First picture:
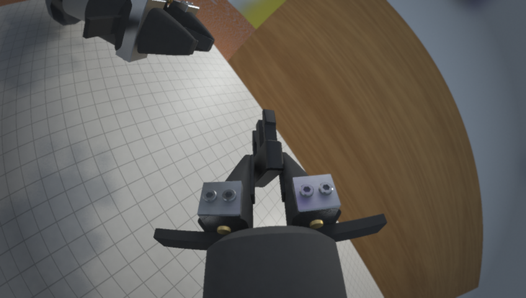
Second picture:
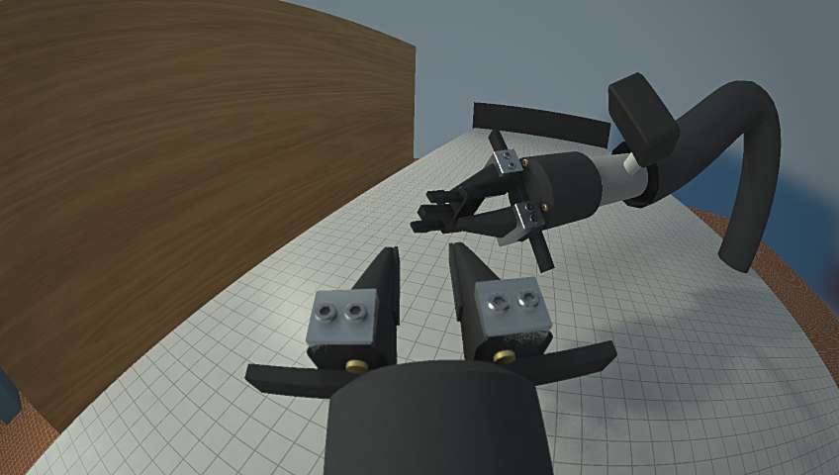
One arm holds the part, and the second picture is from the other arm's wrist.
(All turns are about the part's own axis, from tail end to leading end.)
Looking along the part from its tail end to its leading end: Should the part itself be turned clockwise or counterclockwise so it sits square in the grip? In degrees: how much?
19.3° counterclockwise
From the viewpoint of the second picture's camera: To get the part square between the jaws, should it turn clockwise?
Yes
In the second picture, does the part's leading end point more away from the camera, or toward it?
Toward
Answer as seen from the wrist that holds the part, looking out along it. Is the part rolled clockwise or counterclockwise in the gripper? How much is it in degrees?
19.3° clockwise
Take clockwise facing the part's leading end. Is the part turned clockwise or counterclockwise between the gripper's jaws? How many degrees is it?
19.3° counterclockwise
